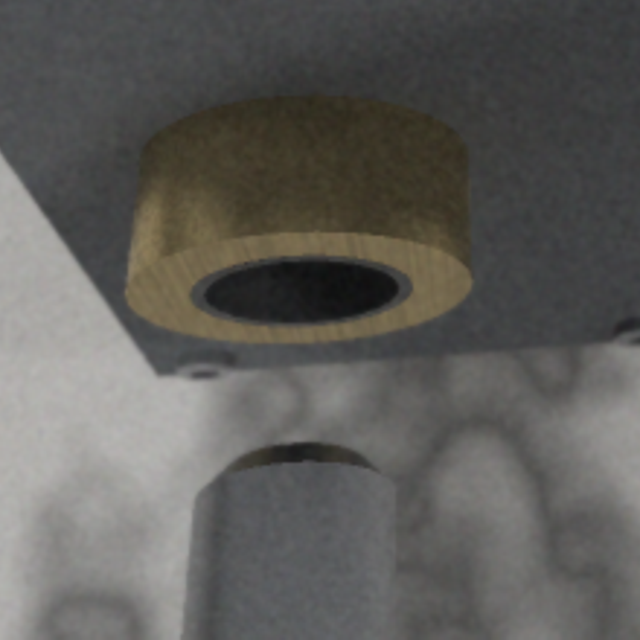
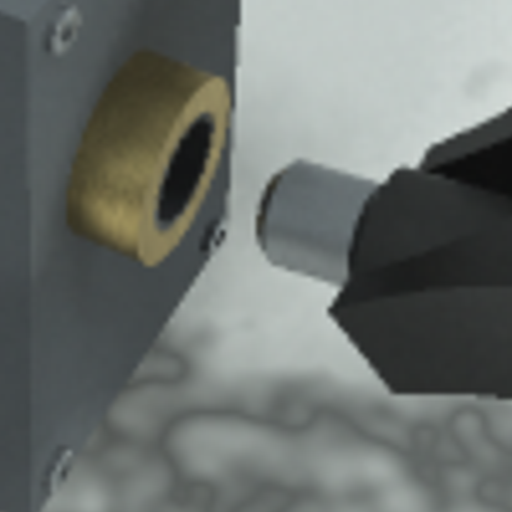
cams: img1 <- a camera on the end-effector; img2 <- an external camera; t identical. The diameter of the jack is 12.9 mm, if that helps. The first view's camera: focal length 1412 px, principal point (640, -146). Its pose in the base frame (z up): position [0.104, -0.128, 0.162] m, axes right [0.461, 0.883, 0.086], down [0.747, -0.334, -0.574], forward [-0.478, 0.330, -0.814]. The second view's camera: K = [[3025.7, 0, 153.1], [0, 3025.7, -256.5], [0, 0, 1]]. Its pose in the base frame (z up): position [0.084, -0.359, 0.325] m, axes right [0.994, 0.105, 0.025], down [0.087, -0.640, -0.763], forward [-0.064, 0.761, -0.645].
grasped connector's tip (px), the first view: (297, 468)
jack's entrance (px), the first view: (303, 292)
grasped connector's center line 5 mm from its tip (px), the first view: (293, 552)
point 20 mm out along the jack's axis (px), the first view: (291, 624)
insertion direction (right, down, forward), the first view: [-0.10, -0.82, 0.57]
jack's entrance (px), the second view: (184, 171)
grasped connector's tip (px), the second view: (272, 207)
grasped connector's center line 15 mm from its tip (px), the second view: (393, 244)
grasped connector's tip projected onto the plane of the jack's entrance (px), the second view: (184, 171)
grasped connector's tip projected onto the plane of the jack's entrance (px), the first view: (303, 292)

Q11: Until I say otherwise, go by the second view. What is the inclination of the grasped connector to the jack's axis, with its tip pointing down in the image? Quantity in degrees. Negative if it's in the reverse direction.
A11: 5

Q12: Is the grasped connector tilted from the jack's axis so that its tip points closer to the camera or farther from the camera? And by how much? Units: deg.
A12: farther, 6 degrees

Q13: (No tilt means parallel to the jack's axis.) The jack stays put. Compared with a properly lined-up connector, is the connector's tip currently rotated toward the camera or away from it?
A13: The tip is rotated 6° away from the camera.
